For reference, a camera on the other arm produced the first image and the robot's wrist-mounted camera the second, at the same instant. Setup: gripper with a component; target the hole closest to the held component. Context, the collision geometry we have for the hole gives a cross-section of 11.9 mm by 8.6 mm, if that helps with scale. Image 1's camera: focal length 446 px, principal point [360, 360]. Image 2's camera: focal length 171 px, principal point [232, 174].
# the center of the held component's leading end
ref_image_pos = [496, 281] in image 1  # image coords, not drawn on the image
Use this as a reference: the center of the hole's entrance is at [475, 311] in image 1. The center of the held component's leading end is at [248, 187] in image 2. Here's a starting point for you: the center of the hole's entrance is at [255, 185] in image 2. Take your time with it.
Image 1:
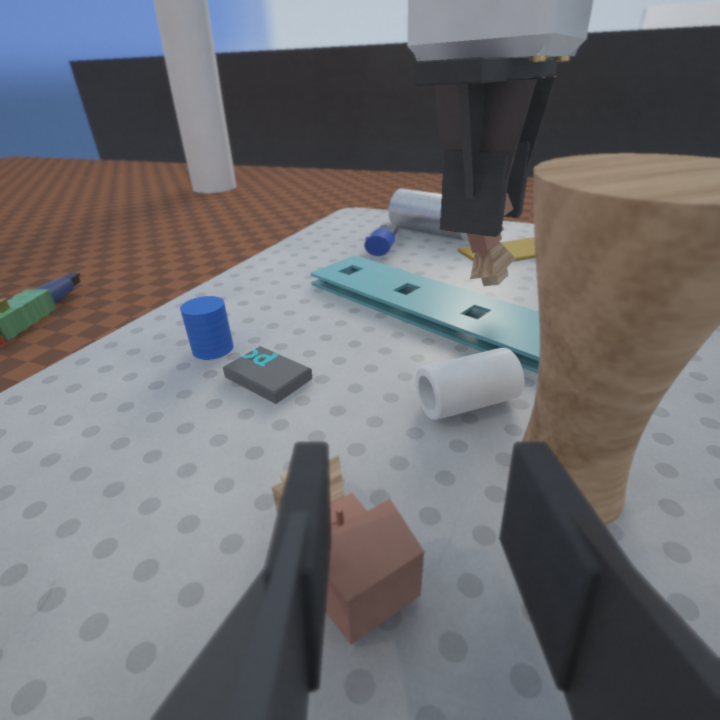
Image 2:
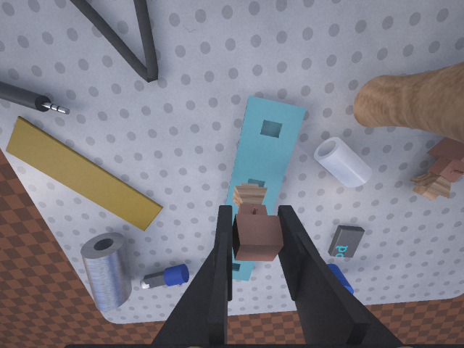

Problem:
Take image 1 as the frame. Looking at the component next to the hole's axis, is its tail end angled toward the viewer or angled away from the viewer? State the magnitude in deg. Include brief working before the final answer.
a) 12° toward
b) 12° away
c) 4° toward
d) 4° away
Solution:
Tip at [496, 281]
10 mm back along its center line: [490, 259]
If it were straight, that would be at [499, 258]
The difference has a component of 0.6 px away from the viewer
At about 0.83 px/mm, that's 0.6 / 0.83 = 0.7 mm
Its tail end leans asin(0.7 / 10) = 4° that way, so its tip points toward the viewer
=> d

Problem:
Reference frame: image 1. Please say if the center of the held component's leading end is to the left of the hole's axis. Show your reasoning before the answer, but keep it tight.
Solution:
Tip at [496, 281], hole at [475, 311]
Gap along the axis ≈ 13.1 mm
Pushed straight in, it lands at [492, 308]
Its miss has a component of 15.7 px to the right
Scale that way ≈ 2.31 px/mm
Offset = 15.7 / 2.31 = 6.8 mm
=> No

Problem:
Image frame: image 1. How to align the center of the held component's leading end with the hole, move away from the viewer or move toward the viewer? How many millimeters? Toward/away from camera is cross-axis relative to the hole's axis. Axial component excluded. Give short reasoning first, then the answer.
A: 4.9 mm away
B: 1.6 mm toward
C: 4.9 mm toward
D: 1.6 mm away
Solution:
Image 1: tip at [496, 281], hole at [475, 311]
Image 2: tip at [248, 187], hole at [255, 185]
Let g be the gap along the axis, d the offset away from image 1's camera, and s the offset to the right in image 1
s ≈ 6.8 mm
In image 1 it looks 13.9 mm out along the axis: 0.9 g + 0.45 d - 0.01 s = 13.9
In image 2 it looks -4.6 mm across the axis (right is positive): -1.0 d + 0.05 s = -4.6
Solving: g = 13.0 mm, d = 4.9 mm
=> C

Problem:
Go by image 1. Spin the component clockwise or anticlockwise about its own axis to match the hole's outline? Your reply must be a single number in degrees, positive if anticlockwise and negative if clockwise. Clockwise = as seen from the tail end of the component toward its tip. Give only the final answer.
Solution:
-5

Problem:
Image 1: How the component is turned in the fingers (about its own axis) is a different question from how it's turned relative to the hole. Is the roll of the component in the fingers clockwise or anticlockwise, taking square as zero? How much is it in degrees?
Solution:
Clockwise, 7°

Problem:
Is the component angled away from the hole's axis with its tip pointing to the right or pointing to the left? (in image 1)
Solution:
Right

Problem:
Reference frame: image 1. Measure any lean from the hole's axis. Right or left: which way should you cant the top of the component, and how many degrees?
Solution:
Right, 21 degrees
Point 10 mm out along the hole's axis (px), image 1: [478, 291]
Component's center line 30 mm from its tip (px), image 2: [254, 232]
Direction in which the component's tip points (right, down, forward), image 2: [-0.03, -0.67, 0.74]
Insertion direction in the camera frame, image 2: [0.00, -0.36, 0.93]
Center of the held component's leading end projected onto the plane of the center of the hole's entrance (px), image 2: [246, 178]
